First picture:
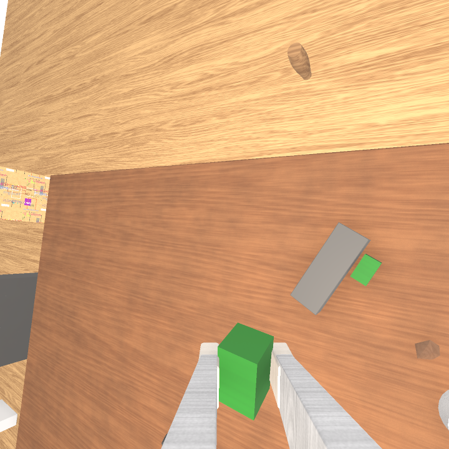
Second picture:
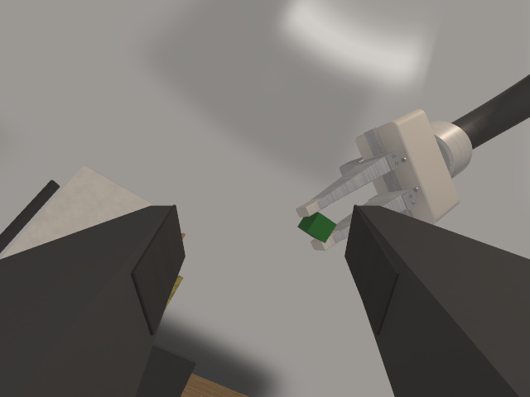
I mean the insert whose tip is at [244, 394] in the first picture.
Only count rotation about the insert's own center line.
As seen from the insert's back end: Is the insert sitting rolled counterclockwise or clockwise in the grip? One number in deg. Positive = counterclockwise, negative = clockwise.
-31.3
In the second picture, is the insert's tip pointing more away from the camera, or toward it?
toward
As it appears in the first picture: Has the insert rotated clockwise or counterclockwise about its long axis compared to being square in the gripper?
clockwise
